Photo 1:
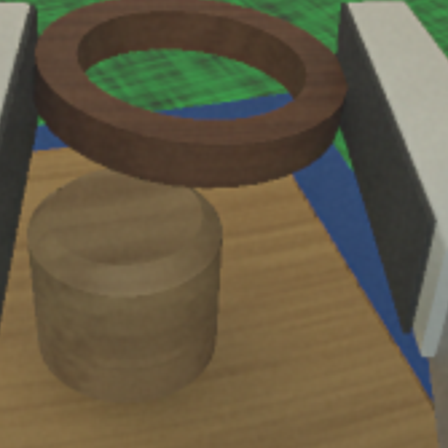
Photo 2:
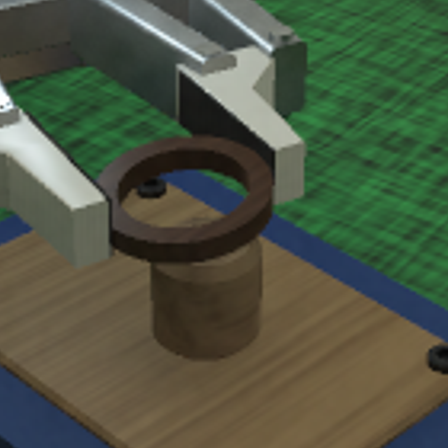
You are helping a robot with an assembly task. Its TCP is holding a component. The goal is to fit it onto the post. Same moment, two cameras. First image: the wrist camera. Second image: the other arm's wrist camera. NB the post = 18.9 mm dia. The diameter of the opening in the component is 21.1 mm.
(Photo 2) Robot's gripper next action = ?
Swing the component's rear end 4 degrees to the right and 5 degrees away from the viewer, pivoting on its lower end. Shift the component 3.4 mm to the right and 6.2 mm away from the viewer. Then push it straight on.
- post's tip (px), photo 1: (124, 213)
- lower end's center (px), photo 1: (186, 101)
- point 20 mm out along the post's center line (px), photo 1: (120, 31)
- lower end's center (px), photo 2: (185, 208)
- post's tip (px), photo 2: (206, 240)
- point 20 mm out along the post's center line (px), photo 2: (206, 138)
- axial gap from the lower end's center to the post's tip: 10.5 mm
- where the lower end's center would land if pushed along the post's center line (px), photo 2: (186, 262)
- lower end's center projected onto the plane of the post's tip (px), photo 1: (185, 188)
